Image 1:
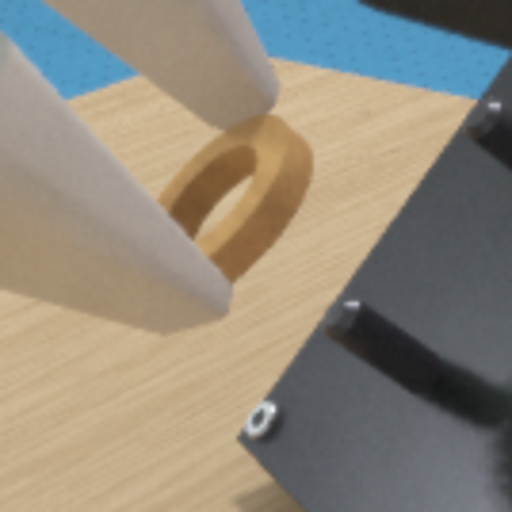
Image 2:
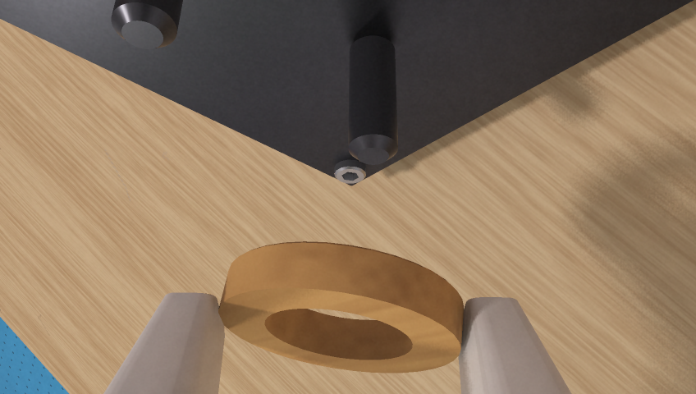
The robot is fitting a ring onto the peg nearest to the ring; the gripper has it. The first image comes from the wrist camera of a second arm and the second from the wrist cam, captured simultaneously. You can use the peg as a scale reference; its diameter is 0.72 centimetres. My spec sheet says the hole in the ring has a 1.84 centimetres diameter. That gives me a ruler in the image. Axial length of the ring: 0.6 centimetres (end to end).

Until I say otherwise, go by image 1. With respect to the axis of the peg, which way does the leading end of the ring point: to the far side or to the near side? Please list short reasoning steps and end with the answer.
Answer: If it were straight, the ring would be seen about 61° from end-on
It's seen about 66° from end-on
Its rear end leans 66 - 61 = 5° to the far side, so its leading end points to the near side
So: Near side

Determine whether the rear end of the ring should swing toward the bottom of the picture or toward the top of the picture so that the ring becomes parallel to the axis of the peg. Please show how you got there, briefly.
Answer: Leading end at (236, 220)
10 mm back along its center line: (187, 177)
If it were straight, that would be at (185, 184)
The difference has a component of 7.5 px toward the top of the picture
At about 7.22 px/mm, that's 7.5 / 7.22 = 1.0 mm
Its rear end leans asin(1.0 / 10) = 6° that way, so its leading end points toward the bottom of the picture
So: Down

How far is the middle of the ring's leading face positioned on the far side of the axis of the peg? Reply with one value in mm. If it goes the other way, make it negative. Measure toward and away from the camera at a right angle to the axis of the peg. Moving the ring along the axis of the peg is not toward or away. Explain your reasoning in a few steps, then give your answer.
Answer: Image 1: leading end at (236, 220), peg at (334, 312)
Image 2: leading end at (345, 293), peg at (373, 156)
Let g be the gap along the axis, d the offset away from image 1's camera, and s the offset downward in image 1
s ≈ -2.9 mm
In image 1 it looks 18.9 mm out along the axis: 0.84 g + 0.54 d = 18.9
In image 2 it looks -3.8 mm across the axis (right is positive): -0.67 d + 0.74 s = -3.8
Solving: g = 20.9 mm, d = 2.5 mm
So: 2.5
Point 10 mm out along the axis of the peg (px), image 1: (286, 279)
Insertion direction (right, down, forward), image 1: [0.65, 0.54, 0.53]
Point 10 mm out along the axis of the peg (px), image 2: (373, 218)
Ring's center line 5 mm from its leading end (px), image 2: (338, 331)
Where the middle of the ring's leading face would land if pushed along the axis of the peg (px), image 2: (346, 155)
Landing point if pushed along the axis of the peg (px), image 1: (338, 290)

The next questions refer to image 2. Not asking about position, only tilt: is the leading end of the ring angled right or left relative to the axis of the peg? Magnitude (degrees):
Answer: Right, 8°

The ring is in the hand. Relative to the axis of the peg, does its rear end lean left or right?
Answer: Left
